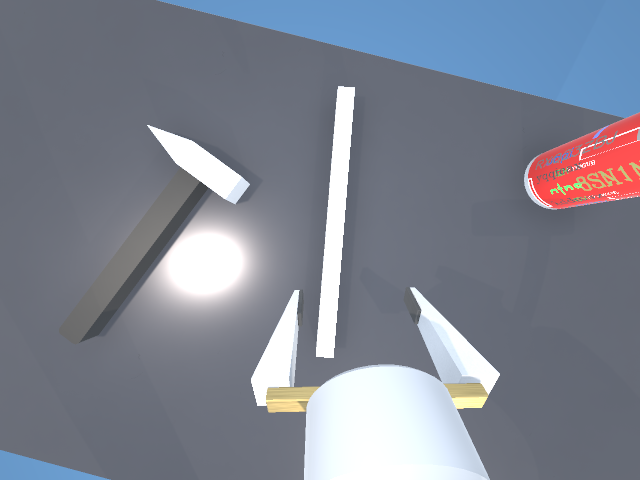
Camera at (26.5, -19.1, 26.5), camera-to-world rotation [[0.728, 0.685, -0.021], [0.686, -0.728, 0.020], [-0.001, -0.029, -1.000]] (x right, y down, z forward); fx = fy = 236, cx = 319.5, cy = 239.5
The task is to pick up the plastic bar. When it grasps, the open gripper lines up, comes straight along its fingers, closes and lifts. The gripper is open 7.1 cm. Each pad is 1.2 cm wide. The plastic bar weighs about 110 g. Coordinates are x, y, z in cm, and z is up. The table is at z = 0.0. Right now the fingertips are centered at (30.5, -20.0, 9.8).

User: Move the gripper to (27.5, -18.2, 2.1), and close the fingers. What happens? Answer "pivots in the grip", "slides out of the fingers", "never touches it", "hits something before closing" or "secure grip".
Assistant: secure grip
